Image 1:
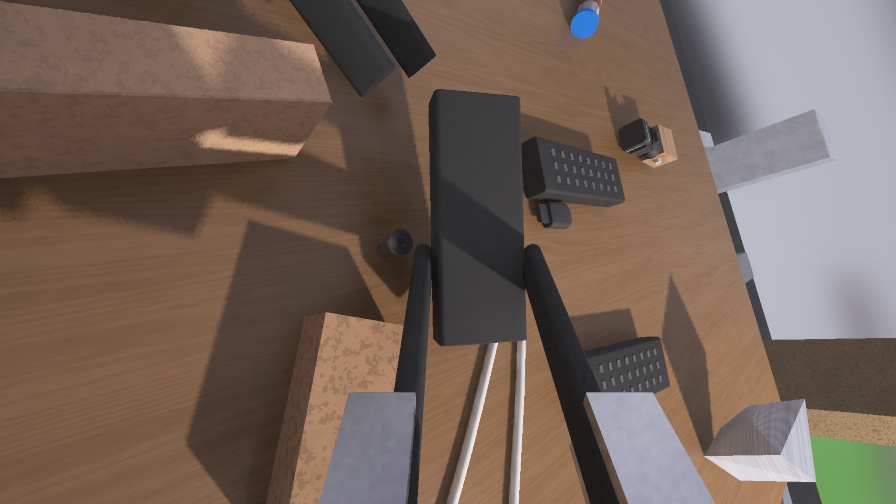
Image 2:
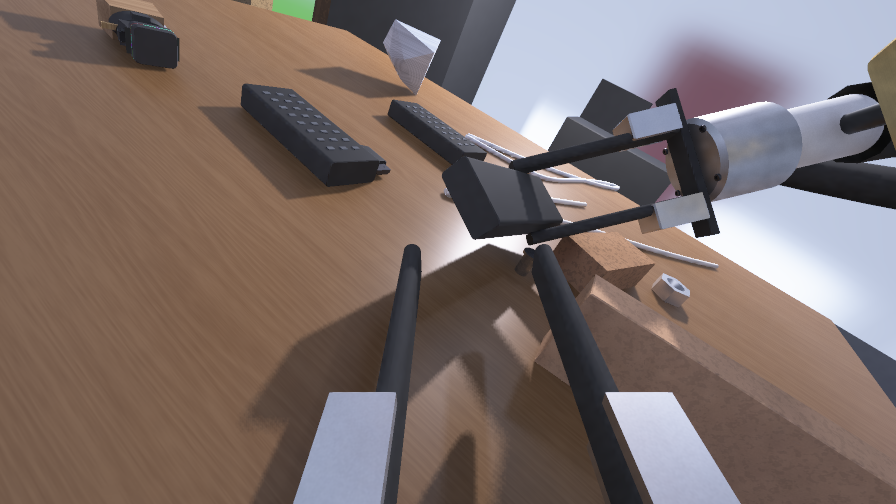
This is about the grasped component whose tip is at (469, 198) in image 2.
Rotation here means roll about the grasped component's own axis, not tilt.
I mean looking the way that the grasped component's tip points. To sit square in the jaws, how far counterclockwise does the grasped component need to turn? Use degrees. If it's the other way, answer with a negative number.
+13
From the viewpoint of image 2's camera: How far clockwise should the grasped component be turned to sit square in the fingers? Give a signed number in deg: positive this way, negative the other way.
+13
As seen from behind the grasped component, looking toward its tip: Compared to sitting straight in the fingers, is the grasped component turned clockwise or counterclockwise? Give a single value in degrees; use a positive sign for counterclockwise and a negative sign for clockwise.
-13
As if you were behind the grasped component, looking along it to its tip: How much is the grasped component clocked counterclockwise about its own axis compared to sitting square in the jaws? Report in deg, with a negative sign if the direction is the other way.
-13
